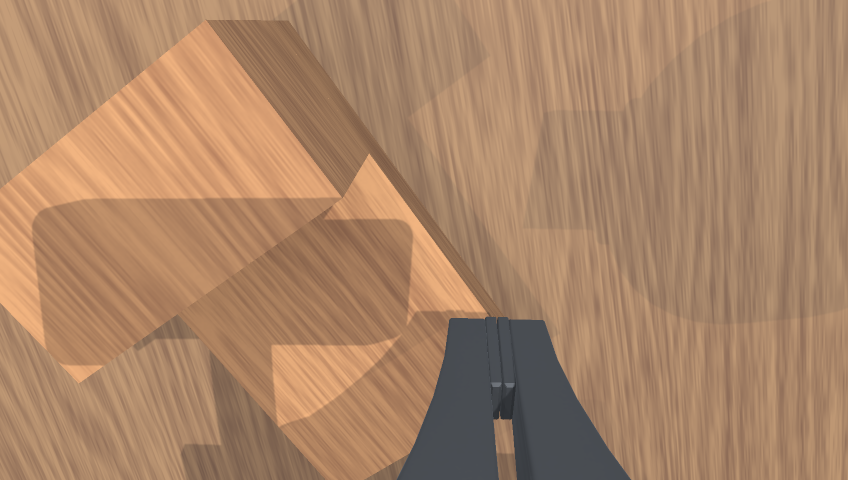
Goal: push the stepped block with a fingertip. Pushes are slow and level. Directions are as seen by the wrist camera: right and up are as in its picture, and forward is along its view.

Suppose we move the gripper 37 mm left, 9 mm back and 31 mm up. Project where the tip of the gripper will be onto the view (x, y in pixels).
(282, 159)

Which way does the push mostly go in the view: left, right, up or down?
left

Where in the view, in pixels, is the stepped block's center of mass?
(262, 242)

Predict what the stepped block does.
It slides, and turns counterclockwise by about 20° (seen from above).
